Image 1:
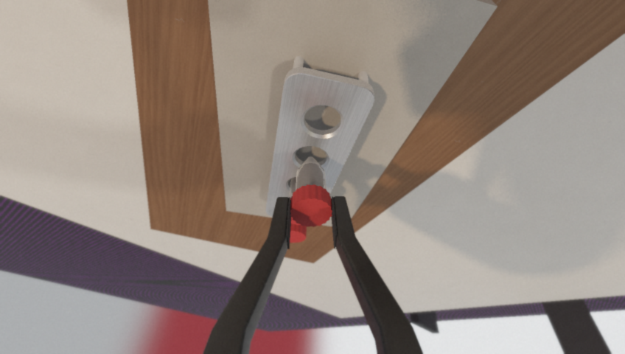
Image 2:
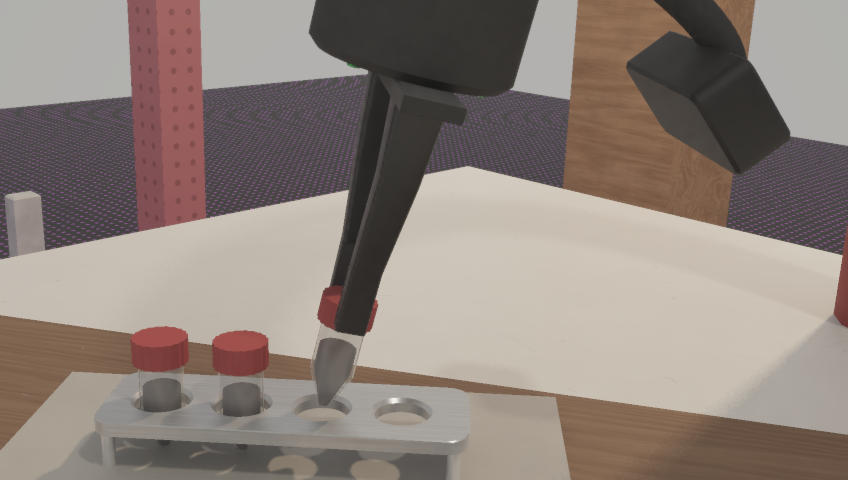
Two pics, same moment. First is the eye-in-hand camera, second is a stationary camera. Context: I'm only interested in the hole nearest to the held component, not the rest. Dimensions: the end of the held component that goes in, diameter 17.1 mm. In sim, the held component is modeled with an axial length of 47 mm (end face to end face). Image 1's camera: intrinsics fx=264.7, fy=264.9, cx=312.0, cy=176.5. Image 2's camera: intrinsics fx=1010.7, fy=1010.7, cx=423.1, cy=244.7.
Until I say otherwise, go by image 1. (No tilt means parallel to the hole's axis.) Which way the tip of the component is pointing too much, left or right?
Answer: It points too much to the left.
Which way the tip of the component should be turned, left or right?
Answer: It should be turned to the right.
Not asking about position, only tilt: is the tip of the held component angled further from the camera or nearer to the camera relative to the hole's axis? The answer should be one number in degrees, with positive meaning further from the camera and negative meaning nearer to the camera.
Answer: 12.5
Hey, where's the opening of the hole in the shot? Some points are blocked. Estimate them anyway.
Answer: [310, 159]
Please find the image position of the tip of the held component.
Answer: [310, 159]
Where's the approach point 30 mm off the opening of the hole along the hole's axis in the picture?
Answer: [307, 198]
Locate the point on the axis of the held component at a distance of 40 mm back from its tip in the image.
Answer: [311, 204]
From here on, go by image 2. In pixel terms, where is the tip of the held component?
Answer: [322, 405]
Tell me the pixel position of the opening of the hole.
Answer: [321, 407]
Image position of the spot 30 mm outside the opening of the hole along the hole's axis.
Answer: [322, 335]
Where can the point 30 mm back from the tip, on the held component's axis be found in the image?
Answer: [340, 337]
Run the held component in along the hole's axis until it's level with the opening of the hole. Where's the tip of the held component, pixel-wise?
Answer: [322, 406]
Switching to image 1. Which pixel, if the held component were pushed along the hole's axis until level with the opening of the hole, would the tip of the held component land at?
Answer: [310, 158]
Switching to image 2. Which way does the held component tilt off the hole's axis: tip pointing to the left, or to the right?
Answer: Left
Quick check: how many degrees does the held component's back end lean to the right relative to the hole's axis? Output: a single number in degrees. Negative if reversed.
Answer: 12.5
